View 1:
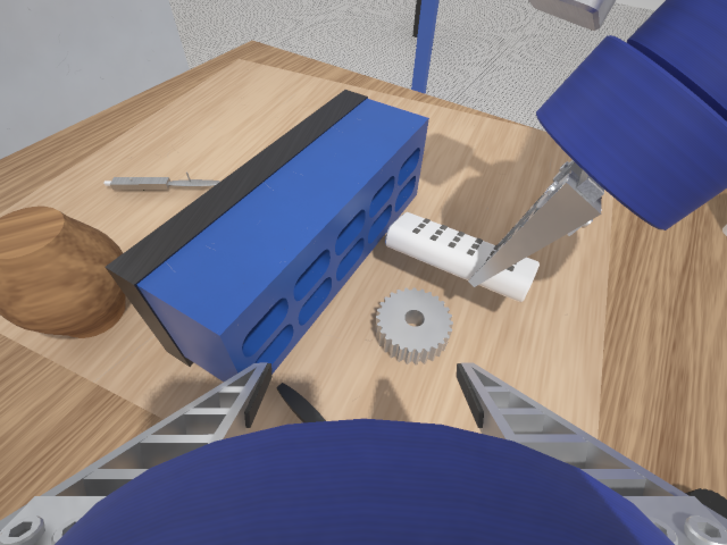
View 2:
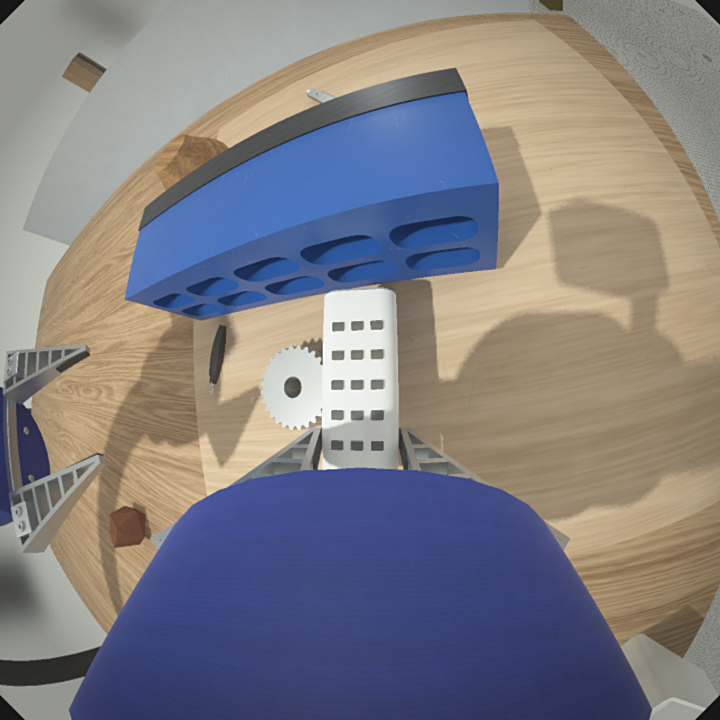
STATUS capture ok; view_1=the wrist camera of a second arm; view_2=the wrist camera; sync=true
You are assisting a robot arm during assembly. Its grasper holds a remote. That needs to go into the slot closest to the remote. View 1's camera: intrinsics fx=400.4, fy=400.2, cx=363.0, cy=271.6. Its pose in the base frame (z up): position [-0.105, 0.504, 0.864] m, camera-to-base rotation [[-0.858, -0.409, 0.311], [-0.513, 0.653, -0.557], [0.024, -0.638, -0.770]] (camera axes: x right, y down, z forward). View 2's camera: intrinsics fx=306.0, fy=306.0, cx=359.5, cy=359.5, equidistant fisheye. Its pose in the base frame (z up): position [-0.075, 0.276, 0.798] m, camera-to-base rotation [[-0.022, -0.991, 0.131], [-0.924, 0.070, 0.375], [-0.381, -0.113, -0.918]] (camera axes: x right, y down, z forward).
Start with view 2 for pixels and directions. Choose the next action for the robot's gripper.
Turn the remote 14° anticlockwise, as seen from its back end. Shift the remote 1.0 mm to the right and 2.0 mm away from the viewer. Then guide it straight in.
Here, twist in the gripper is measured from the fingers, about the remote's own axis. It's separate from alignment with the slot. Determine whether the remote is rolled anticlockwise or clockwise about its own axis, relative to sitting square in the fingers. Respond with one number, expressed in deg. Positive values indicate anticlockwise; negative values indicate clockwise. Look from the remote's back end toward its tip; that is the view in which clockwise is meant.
9
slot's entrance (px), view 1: (380, 223)
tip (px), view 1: (396, 228)
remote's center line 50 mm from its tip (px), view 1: (466, 256)
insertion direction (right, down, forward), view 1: [-0.86, -0.41, 0.31]
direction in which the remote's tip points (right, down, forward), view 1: [-0.85, -0.39, 0.34]
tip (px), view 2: (360, 294)
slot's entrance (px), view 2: (362, 272)
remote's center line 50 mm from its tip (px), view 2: (360, 407)
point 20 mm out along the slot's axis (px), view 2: (363, 312)
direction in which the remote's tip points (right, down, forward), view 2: [0.00, -0.99, 0.16]
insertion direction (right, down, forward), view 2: [-0.02, -0.99, 0.13]
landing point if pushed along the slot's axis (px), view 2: (359, 270)
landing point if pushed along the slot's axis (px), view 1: (380, 221)
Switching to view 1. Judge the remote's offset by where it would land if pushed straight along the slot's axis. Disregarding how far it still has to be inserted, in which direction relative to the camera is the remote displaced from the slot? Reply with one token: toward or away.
toward
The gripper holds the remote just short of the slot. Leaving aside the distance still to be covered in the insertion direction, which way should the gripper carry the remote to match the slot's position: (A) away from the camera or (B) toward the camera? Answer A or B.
A
